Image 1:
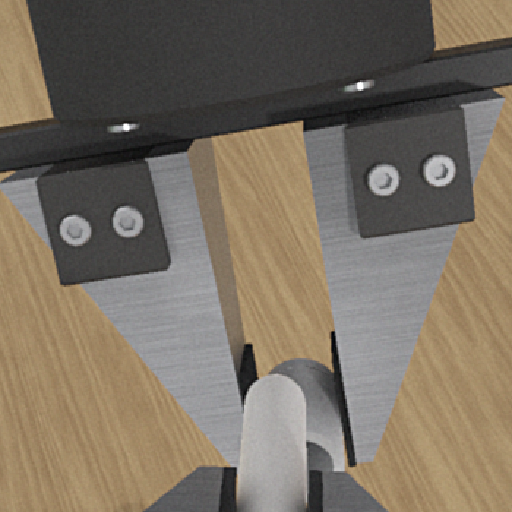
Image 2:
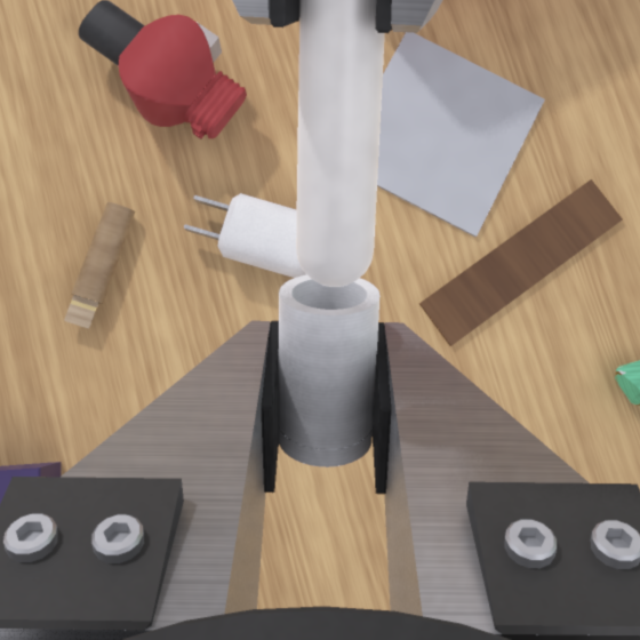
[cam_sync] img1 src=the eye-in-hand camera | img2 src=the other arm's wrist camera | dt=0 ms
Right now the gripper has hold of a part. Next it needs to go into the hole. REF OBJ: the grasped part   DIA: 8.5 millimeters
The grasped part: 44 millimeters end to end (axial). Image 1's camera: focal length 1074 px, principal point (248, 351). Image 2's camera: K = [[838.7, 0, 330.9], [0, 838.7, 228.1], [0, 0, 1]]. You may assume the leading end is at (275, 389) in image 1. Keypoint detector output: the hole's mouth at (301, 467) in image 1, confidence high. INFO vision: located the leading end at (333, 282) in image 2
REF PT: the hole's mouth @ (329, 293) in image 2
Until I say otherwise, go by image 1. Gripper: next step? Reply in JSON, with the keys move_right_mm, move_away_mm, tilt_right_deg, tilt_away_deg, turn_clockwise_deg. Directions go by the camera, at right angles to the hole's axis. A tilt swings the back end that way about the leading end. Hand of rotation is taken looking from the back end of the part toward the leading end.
{"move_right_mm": 4.0, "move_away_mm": 21.2, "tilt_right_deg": 0, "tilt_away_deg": 0, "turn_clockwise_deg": 0}
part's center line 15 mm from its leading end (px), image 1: (273, 448)
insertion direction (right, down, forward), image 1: [0.04, -0.48, 0.88]
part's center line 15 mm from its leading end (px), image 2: (338, 152)
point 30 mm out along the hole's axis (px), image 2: (336, 78)
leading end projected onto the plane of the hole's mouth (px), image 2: (330, 370)
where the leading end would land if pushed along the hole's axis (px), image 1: (277, 352)
